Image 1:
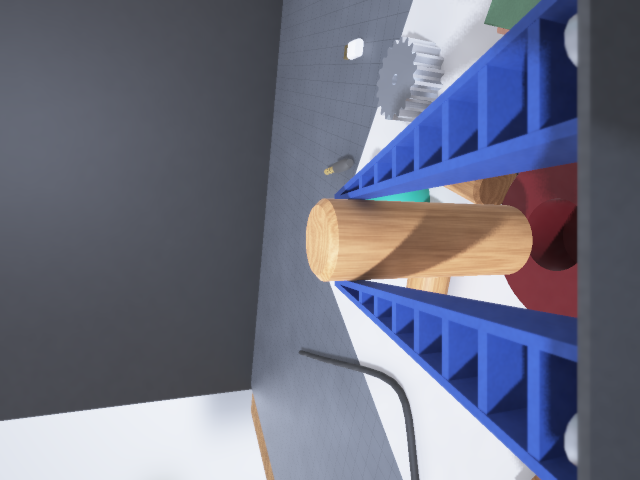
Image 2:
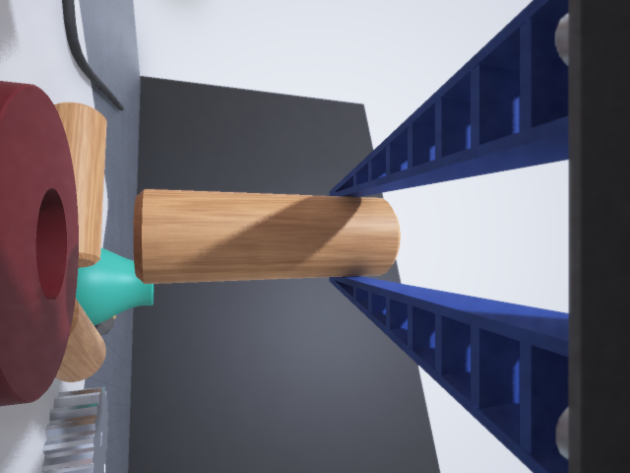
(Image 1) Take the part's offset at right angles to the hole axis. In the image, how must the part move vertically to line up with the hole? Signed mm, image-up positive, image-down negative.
+1.9 mm
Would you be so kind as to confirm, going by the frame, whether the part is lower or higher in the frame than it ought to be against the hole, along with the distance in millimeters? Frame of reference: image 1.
Lower, 1.9 mm
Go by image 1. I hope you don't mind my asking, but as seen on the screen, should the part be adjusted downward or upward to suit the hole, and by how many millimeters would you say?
Upward, 1.9 mm
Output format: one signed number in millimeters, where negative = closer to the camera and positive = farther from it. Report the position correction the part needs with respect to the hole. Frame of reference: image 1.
-4.1
